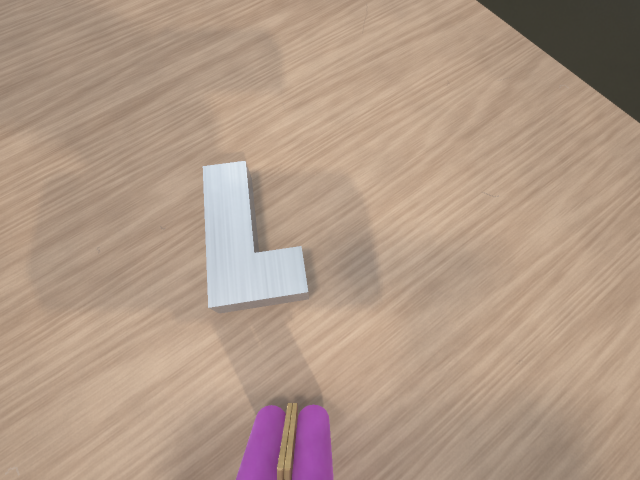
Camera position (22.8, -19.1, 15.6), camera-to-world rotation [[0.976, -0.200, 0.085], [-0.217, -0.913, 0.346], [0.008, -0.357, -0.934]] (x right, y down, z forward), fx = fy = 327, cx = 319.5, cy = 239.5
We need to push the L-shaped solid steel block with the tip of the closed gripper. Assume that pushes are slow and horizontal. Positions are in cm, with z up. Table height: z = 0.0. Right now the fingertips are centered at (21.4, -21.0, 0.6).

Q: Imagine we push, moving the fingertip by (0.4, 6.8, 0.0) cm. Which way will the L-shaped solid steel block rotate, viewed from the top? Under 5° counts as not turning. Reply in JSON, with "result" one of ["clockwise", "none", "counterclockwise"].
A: {"result": "counterclockwise"}

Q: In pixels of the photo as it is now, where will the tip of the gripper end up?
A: (275, 261)

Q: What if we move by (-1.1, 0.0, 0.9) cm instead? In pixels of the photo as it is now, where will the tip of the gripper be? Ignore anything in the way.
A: (262, 430)

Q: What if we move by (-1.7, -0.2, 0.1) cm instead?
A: (252, 435)

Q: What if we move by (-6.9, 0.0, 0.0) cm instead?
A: (118, 463)
